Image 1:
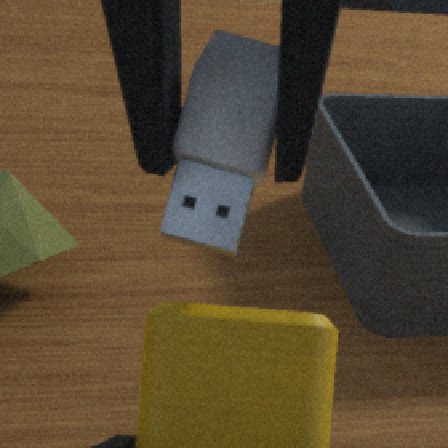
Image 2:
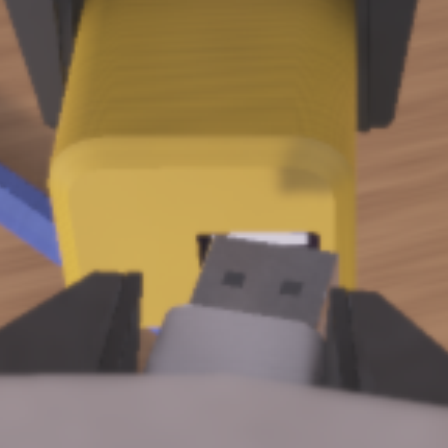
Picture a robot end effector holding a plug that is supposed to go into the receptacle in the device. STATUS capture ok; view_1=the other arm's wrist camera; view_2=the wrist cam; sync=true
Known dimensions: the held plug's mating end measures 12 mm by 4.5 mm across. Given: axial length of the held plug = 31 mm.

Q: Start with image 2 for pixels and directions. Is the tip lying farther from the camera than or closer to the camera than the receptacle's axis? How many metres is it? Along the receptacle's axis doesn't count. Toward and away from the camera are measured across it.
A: 0.0077 m closer

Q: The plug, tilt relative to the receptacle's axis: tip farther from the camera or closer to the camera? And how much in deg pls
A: 1.0° closer

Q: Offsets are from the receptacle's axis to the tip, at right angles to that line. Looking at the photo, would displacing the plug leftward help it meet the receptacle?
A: Yes

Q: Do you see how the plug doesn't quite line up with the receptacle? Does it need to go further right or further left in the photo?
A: It needs to go further left.

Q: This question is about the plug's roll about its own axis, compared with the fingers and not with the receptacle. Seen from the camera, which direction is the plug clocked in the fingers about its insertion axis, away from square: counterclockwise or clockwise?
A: counterclockwise

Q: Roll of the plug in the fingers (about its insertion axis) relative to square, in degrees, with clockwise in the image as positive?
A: -4.4°

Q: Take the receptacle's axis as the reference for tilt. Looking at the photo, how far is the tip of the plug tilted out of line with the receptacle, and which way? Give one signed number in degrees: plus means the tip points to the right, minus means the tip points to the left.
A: 10.7°

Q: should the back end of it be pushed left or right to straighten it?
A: right
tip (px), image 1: [197, 245]
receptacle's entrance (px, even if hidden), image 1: [210, 310]
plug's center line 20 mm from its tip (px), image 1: [231, 120]
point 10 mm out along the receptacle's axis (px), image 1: [214, 250]
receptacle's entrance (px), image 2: [259, 251]
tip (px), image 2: [276, 259]
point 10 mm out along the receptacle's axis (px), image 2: [254, 321]
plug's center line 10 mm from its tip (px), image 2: [251, 334]
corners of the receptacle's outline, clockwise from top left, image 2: [195, 233], [320, 232], [321, 268], [199, 269]
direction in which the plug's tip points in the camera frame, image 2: [0.20, -0.67, 0.71]
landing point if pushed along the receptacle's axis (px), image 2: [279, 194]
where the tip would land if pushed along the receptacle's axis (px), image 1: [193, 305]
